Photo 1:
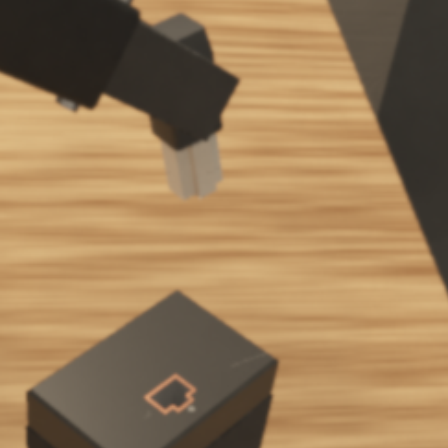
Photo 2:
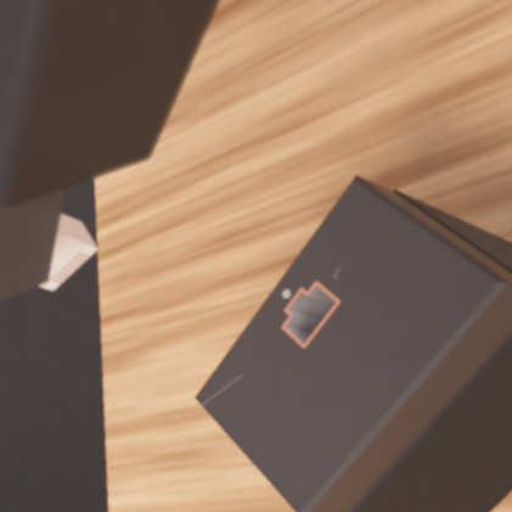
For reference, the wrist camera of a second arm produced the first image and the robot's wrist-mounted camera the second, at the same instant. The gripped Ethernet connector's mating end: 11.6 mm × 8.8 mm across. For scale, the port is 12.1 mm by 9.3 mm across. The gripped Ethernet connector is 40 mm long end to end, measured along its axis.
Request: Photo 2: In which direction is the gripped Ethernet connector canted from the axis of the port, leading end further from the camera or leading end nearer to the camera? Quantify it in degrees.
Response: further, 12.7°
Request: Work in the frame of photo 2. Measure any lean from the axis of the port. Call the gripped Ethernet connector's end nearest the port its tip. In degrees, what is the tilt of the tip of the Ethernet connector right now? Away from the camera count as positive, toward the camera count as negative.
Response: +12.7°
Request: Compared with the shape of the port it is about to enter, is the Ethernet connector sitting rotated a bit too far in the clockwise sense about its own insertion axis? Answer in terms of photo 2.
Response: Yes
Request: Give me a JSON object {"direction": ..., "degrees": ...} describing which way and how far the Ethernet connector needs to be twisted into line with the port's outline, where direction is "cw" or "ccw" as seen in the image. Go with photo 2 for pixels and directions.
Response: {"direction": "ccw", "degrees": 13.3}
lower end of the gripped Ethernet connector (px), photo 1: (196, 185)
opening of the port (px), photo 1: (170, 393)
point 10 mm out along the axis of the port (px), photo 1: (173, 371)
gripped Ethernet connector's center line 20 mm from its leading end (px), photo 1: (184, 113)
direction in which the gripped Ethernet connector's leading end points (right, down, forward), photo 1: [0.13, 0.67, 0.73]
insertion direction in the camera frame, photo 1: [-0.10, 0.66, 0.75]
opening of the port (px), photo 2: (310, 314)
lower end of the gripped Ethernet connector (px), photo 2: (67, 256)
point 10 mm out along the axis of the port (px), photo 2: (284, 307)
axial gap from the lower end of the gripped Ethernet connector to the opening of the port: 76.2 mm
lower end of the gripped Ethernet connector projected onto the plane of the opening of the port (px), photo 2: (308, 320)
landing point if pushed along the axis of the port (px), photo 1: (171, 390)
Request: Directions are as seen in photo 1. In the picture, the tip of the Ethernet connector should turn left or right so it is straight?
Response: left
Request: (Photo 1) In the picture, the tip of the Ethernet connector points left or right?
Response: right
